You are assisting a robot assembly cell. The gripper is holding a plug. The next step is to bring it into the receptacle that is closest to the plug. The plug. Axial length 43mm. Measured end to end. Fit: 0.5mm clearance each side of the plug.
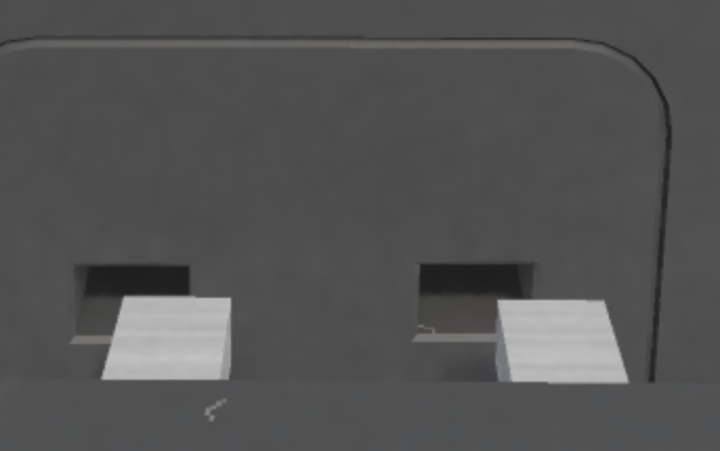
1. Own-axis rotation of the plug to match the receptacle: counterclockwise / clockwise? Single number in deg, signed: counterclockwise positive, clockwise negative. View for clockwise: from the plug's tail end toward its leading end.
0

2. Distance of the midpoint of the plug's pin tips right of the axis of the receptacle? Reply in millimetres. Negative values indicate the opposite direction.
3.6

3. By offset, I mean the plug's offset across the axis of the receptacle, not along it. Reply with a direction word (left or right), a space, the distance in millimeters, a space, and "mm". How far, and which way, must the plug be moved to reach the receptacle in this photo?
left 3.6 mm

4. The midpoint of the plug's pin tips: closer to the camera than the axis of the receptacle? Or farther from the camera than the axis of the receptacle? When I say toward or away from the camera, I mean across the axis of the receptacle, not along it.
closer

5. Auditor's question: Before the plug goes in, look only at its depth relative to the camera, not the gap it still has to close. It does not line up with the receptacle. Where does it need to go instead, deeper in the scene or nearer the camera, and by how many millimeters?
Deeper in the scene, 3.2 mm

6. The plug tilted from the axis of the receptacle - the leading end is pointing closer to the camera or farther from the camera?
farther

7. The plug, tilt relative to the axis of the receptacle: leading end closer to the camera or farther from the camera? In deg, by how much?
farther, 6 deg
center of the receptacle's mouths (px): [304, 302]
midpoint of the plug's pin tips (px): [364, 326]
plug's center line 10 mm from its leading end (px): [365, 407]
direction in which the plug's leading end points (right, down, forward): [-0.02, -0.18, 0.98]
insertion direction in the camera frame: [-0.05, -0.29, 0.96]
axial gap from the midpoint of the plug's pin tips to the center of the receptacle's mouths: 8.3 mm
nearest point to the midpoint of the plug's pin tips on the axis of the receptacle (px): [304, 376]
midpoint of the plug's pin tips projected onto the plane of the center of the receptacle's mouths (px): [360, 255]
